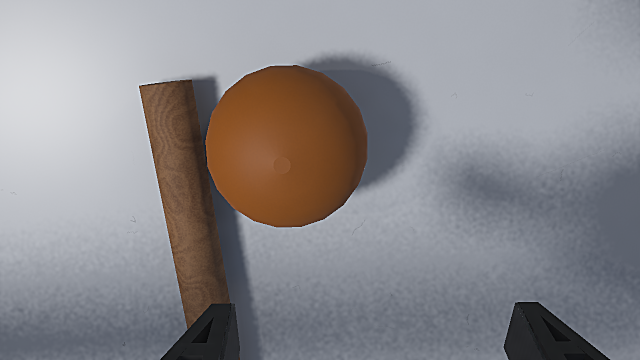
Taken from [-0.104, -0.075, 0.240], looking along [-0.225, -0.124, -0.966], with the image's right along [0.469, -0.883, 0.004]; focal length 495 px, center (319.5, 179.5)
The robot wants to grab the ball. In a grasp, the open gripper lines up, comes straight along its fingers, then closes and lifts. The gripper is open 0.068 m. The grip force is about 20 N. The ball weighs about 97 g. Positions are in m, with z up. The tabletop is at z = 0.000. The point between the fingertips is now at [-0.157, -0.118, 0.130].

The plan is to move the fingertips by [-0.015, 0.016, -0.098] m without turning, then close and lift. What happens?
A finger catches its edge, and pushes it aside.
